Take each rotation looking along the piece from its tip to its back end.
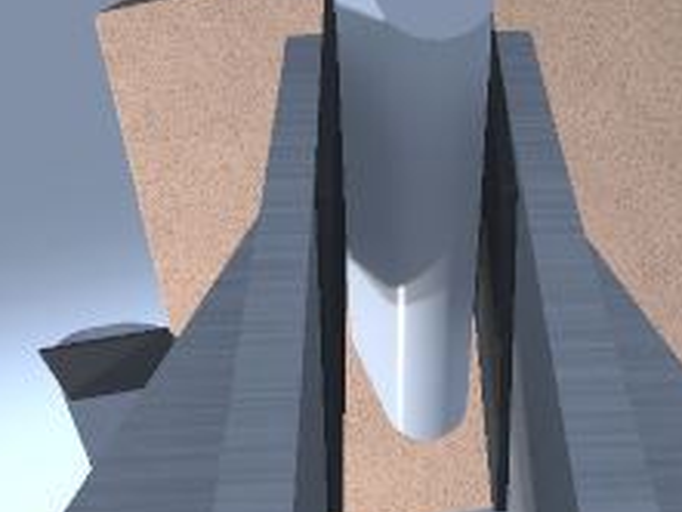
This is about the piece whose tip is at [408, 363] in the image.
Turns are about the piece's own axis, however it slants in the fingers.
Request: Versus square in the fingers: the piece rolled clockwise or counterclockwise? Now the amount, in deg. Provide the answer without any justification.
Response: clockwise, 22°
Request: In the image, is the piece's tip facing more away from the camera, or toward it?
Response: away
